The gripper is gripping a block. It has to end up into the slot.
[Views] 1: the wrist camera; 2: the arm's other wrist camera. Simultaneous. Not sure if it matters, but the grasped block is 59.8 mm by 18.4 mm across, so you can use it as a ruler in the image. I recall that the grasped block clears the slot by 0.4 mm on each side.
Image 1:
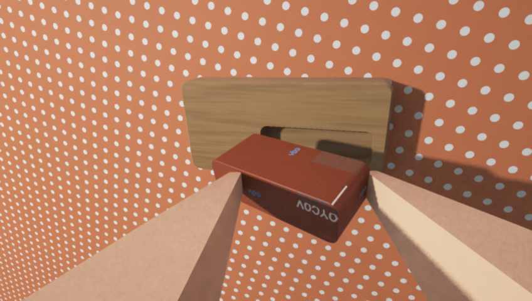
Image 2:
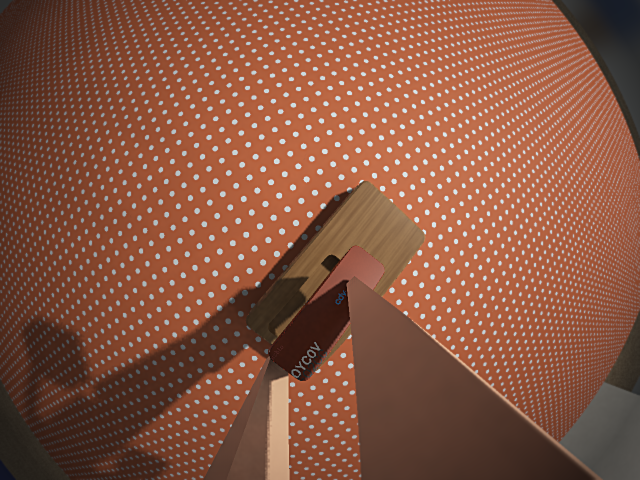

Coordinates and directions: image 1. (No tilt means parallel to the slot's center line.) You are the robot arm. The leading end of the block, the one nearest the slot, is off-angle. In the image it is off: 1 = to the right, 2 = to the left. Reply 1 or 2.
1
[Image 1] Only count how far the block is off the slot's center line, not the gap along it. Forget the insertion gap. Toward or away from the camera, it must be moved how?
Away from the camera
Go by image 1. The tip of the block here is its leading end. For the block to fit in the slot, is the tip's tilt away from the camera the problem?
No
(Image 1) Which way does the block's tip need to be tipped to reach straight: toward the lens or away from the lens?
Away from the lens, by 17°.
